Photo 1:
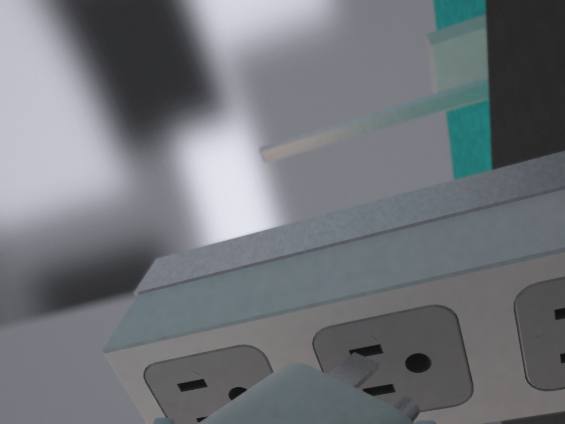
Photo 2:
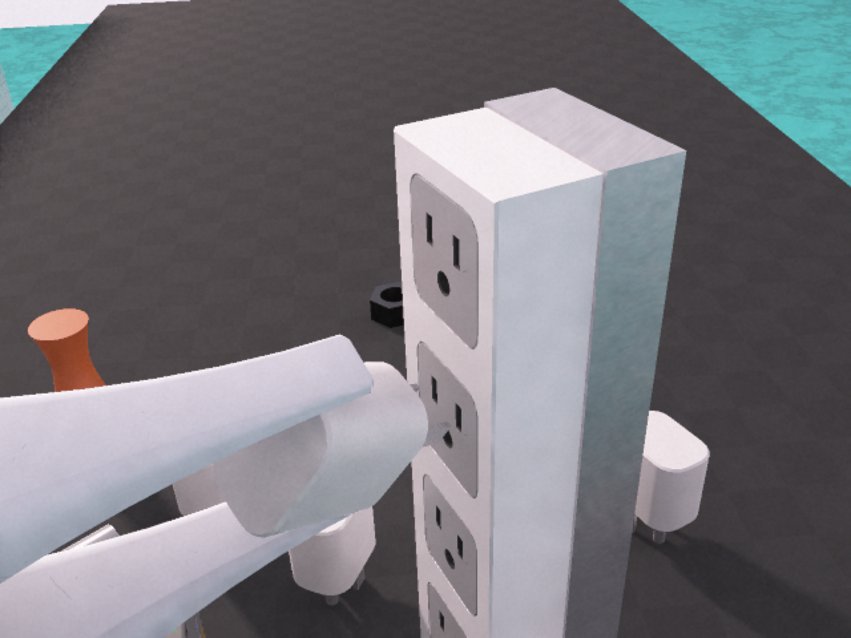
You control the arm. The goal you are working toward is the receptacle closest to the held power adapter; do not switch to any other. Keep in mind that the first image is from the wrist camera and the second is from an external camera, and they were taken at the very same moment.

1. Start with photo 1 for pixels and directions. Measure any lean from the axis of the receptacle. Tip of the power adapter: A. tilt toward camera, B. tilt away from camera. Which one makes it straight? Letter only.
A
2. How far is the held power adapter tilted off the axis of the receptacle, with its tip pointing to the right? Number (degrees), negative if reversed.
30
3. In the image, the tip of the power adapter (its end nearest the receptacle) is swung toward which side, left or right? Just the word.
right
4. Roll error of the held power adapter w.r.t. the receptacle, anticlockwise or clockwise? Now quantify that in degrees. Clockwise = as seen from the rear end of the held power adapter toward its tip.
Clockwise, 18 degrees
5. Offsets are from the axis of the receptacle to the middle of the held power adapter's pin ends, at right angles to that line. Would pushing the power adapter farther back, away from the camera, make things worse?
No
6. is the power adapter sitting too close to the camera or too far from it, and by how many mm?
too close to the camera, 1.7 mm
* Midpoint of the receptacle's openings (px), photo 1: (393, 367)
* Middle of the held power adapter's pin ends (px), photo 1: (384, 394)
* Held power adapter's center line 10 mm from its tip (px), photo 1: (362, 417)
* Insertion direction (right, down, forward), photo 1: [0.09, -0.42, 0.90]
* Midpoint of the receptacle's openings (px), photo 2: (446, 419)
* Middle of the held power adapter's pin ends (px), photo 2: (415, 427)
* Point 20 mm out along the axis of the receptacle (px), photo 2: (374, 445)
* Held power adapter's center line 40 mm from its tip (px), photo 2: (301, 448)
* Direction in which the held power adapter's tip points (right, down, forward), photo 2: [0.59, 0.00, 0.81]
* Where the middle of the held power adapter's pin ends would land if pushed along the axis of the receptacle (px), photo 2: (450, 415)
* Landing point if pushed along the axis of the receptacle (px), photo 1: (380, 363)
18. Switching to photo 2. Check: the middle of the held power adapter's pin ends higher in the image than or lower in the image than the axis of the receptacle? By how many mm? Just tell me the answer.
Higher, 0.6 mm
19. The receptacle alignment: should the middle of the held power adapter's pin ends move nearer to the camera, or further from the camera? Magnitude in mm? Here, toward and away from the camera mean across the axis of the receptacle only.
Further, 3.3 mm
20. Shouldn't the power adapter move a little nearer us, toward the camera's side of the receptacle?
No
